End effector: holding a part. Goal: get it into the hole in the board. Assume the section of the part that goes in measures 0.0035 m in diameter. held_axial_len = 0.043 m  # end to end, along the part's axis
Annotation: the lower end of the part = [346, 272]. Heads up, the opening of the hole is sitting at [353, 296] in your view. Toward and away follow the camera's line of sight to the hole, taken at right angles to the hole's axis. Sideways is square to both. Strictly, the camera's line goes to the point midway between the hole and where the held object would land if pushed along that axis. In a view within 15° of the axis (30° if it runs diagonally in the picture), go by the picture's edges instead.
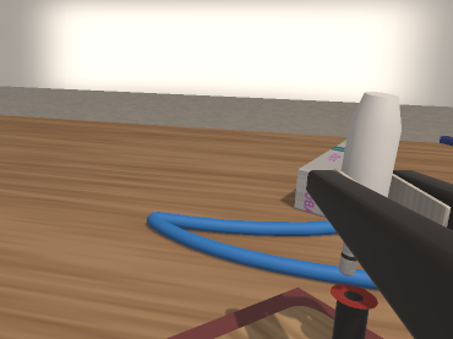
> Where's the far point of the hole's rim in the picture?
[354, 292]
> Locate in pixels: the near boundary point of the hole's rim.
[353, 300]
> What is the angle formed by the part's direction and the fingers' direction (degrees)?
91
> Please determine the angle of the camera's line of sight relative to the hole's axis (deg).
61
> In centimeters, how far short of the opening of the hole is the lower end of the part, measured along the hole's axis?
0.48 cm
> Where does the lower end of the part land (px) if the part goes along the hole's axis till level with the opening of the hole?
[343, 291]
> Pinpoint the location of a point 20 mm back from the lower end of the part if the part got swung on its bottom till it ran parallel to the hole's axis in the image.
[356, 194]
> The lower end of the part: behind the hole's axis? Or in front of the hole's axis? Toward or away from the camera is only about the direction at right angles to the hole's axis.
Behind
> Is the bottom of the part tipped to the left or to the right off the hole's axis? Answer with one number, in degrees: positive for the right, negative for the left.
-3
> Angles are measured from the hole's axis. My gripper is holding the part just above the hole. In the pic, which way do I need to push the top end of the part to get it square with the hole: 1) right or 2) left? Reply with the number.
2
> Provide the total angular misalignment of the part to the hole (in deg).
3
